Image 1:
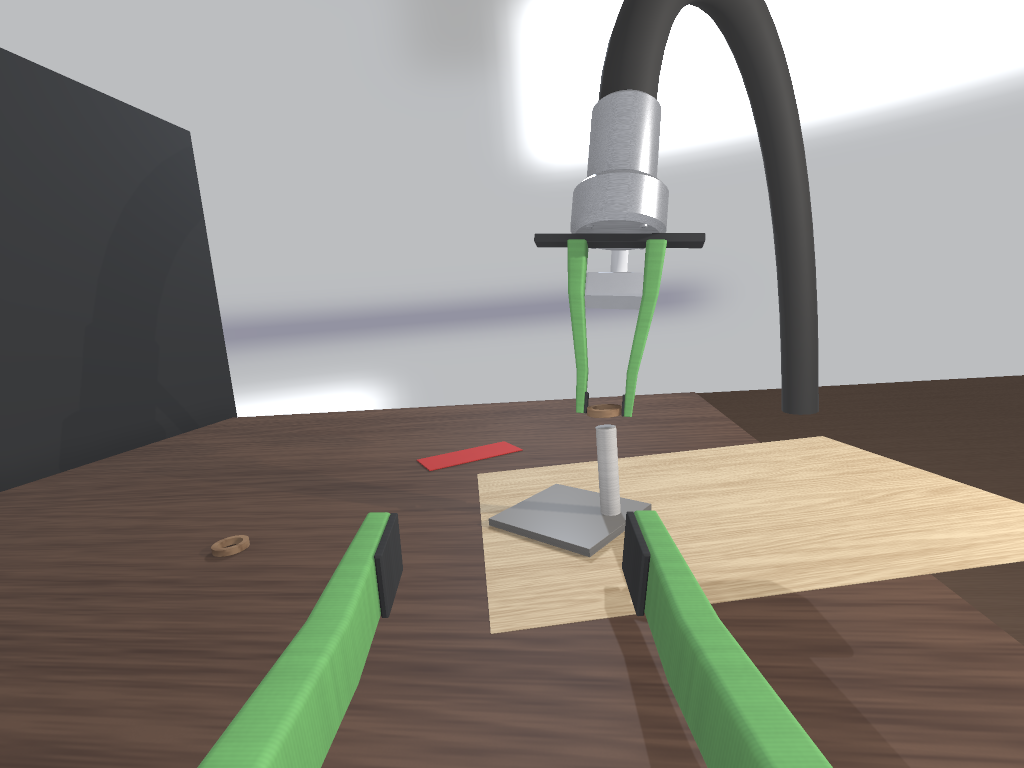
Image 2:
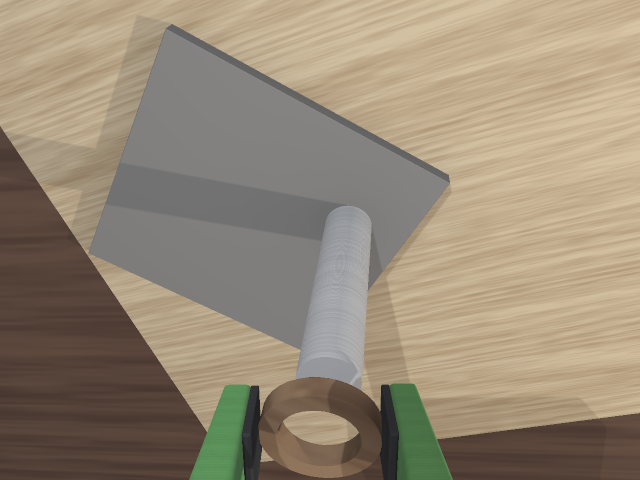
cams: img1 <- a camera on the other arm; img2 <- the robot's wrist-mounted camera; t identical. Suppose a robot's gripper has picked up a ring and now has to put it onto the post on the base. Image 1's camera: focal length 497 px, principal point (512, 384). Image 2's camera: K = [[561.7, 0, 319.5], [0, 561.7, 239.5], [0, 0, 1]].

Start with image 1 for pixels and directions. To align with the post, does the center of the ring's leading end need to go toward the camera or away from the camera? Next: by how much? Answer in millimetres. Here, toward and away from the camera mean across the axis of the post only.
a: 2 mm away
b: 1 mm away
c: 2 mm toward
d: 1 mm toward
b
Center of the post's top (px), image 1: (605, 427)
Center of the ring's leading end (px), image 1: (604, 414)
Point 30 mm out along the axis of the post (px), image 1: (603, 383)
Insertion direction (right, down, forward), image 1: [0.08, 0.99, 0.14]
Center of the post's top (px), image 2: (328, 381)
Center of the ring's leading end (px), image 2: (321, 418)
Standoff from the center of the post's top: 9 mm
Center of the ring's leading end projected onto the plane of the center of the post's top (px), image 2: (326, 383)
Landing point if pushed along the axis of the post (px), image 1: (605, 427)
